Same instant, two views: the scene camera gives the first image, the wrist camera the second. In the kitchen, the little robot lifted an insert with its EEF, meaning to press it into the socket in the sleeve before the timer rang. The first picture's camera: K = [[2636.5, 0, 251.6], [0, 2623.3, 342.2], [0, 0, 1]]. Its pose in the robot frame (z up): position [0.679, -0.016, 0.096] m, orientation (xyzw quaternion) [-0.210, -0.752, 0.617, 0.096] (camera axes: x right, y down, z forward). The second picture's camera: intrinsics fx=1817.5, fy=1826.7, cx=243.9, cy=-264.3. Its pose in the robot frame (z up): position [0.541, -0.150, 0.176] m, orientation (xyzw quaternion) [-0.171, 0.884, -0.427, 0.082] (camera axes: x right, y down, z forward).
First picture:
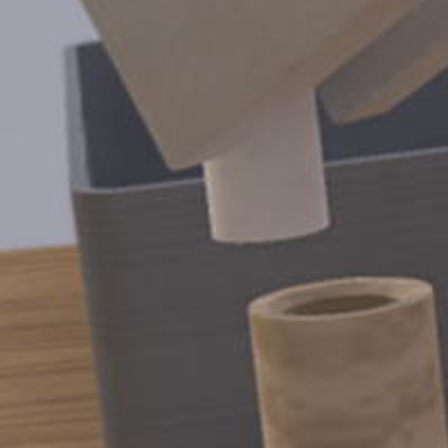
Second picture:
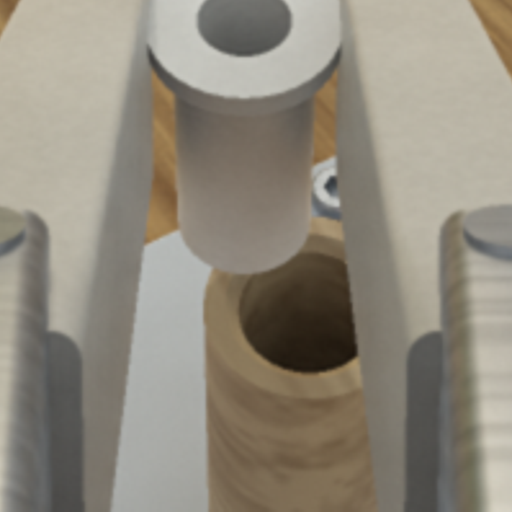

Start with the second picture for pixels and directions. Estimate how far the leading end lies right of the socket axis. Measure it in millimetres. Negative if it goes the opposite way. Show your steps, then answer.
Leading end at (244, 217), socket at (308, 303)
Gap along the axis ≈ 7.7 mm
Pushed straight in, it lands at (244, 273)
Its miss has a component of 64.3 px left
Scale that way ≈ 11.84 px/mm
Offset = 64.3 / 11.84 = 5.4 mm
=> -5.4
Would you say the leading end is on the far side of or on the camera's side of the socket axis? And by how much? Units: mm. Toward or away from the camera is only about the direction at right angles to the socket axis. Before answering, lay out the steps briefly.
The second picture: leading end at (244, 217), socket at (308, 303)
The first picture: leading end at (270, 229), socket at (340, 298)
Let g be the gap along the axis, d the offset away from the second picture's camera, and s the offset to the right in the second picture
s ≈ -5.4 mm
In the second picture it looks 6.5 mm out along the axis: 0.56 g + 0.83 d + 0.02 s = 6.5
In the first picture it looks 7.1 mm out along the axis: 0.98 g + 0.14 d + 0.15 s = 7.1
Solving: g = 7.7 mm, d = 2.8 mm
=> far side, 2.8 mm
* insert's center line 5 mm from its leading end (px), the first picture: (264, 177)
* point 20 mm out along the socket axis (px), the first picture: (316, 91)
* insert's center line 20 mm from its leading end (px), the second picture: (244, 52)
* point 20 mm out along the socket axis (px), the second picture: (313, 149)
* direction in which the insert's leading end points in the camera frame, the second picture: [0.00, 0.78, 0.62]
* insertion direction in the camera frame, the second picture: [0.00, 0.78, 0.62]
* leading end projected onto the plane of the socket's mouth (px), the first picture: (280, 309)
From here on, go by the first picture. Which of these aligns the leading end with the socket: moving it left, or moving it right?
right
